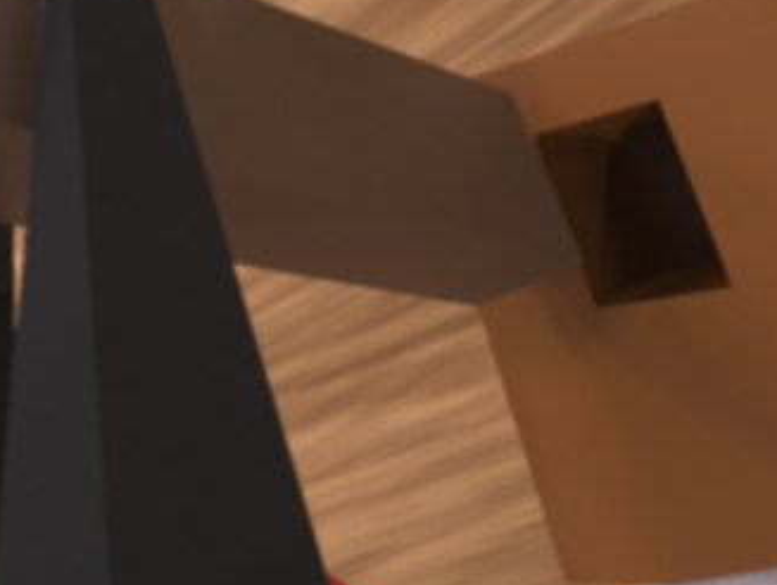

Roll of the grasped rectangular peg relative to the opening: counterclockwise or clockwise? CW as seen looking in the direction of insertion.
counterclockwise
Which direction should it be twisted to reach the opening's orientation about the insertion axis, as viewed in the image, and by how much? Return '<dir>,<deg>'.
clockwise,11
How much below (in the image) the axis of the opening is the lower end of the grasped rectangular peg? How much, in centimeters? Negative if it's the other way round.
-0.08
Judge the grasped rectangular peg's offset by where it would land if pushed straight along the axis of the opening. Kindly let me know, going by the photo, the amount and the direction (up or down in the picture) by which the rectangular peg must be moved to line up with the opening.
Down, 0.8 mm
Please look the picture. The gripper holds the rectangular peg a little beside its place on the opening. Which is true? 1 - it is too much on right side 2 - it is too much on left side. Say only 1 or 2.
2
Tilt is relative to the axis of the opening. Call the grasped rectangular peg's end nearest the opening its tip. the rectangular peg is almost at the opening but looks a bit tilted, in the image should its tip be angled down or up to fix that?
its tip should be angled up.
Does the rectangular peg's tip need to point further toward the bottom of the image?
No
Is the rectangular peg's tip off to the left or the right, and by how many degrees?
The right, 17°
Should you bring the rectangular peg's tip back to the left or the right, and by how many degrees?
The left, 17°
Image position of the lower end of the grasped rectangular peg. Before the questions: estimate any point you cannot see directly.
(497, 199)
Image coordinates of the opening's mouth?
(626, 205)
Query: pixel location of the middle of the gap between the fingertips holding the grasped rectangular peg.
(28, 38)
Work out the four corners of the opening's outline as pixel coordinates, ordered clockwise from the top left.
(534, 134), (658, 98), (732, 287), (595, 309)
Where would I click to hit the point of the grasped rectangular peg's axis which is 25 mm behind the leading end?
(377, 166)
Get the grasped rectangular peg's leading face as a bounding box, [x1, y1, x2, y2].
[429, 99, 580, 302]
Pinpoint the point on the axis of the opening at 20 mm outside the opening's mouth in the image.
(590, 215)
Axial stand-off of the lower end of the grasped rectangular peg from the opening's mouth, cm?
Hard to tell when looking along the axis: about 0.10 to 1.70 cm. A side view would help.
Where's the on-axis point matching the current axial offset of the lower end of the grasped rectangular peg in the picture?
(607, 210)
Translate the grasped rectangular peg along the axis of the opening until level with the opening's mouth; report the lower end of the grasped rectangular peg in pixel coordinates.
(522, 195)
